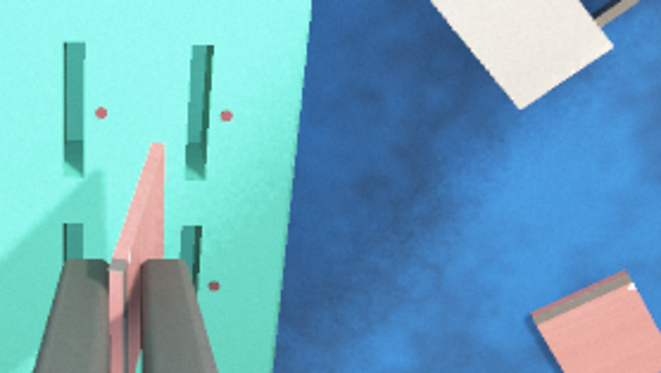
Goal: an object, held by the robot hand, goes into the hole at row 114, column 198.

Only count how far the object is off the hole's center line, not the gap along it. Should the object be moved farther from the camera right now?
No

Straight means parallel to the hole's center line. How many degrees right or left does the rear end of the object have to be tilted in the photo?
11° right.

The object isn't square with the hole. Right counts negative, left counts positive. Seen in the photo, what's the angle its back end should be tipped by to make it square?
-11°

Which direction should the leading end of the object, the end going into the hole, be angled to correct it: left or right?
left

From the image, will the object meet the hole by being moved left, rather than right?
No

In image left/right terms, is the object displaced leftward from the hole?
Yes
